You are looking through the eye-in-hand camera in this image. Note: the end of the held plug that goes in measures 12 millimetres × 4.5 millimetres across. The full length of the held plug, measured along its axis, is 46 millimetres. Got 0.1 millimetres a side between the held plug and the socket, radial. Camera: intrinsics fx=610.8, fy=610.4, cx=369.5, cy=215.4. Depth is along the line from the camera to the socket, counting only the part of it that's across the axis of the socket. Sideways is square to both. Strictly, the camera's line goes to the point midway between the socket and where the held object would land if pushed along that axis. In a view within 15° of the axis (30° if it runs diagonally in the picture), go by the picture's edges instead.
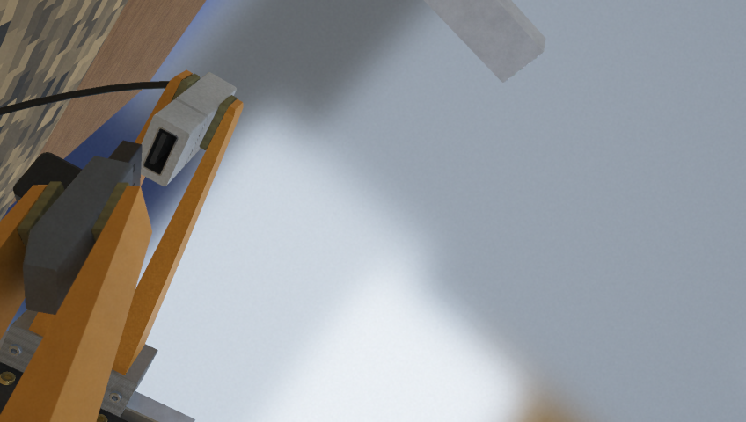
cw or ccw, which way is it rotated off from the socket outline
ccw
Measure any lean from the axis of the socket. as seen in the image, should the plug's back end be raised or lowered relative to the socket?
it should be raised.
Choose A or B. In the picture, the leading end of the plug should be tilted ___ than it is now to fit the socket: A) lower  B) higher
A
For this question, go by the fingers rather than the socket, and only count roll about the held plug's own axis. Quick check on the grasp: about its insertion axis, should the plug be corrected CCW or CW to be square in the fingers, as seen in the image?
CCW
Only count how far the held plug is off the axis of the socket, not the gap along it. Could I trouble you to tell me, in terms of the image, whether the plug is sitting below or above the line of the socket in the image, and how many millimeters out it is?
Above, 2.3 mm
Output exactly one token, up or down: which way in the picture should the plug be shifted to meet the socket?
down
